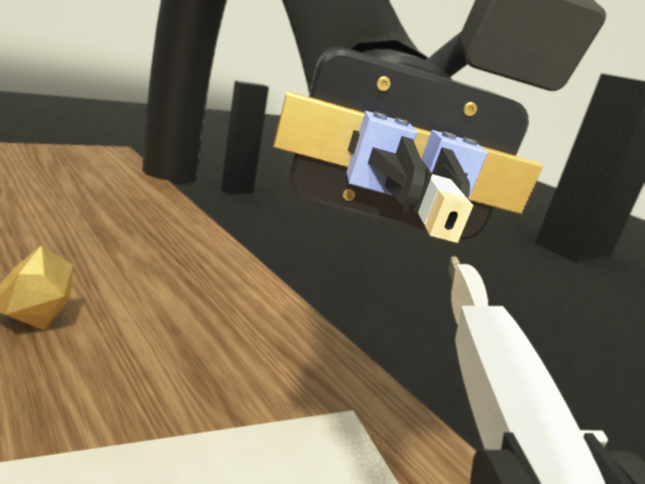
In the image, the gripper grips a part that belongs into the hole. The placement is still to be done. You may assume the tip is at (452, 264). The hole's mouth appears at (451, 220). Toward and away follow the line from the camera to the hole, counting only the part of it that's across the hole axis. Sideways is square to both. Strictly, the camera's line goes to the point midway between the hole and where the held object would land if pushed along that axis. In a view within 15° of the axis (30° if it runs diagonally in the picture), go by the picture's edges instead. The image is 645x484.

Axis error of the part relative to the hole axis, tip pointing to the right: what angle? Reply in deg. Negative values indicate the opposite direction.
3

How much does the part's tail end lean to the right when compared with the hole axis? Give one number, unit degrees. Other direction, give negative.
-3

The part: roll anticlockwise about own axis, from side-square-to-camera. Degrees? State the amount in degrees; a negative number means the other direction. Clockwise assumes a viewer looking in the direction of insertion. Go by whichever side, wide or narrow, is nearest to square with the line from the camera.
-28

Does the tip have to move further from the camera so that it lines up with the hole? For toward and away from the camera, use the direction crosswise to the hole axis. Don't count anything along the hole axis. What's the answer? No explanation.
No

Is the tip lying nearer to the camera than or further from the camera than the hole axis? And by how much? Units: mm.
Further, 1 mm

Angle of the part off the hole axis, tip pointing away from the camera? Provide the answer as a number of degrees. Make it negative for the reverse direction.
-5

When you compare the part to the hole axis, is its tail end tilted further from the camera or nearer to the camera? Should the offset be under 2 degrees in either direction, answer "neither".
Further

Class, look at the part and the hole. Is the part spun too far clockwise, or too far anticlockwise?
anticlockwise

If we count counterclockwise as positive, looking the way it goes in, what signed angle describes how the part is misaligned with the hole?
14°

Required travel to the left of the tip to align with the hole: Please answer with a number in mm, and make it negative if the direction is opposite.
-5
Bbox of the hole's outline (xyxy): [444, 211, 457, 229]
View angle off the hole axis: 26 degrees
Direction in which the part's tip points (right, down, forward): [0.00, -0.49, 0.87]
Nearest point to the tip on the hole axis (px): (470, 248)
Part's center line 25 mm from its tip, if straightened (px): (486, 326)
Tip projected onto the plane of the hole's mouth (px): (436, 235)
